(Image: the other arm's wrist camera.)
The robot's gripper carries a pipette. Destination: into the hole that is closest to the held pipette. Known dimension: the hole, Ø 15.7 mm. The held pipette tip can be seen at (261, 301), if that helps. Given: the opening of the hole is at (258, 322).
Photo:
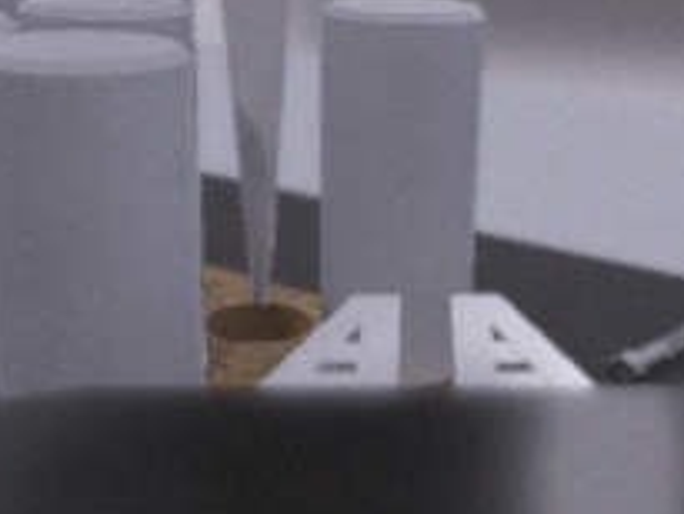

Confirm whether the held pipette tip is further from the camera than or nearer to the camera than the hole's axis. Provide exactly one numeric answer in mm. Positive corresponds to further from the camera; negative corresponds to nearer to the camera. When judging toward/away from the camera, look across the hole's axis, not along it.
2
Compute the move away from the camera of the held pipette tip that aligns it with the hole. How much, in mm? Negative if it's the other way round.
-2
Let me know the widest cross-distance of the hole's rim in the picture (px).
111 px
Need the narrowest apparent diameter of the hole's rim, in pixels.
39 px
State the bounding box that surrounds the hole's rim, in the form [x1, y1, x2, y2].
[202, 303, 313, 342]
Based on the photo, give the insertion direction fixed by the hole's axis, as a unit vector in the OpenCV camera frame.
[-0.03, 0.92, 0.38]
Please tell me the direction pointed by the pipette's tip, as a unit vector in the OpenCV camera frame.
[-0.03, 0.92, 0.38]
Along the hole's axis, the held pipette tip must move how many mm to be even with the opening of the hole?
2 mm
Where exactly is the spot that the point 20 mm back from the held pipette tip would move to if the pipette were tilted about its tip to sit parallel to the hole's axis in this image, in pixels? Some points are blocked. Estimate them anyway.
(258, 163)
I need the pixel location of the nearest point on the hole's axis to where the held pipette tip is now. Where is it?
(257, 306)
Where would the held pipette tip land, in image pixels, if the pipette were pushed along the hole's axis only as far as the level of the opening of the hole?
(261, 317)
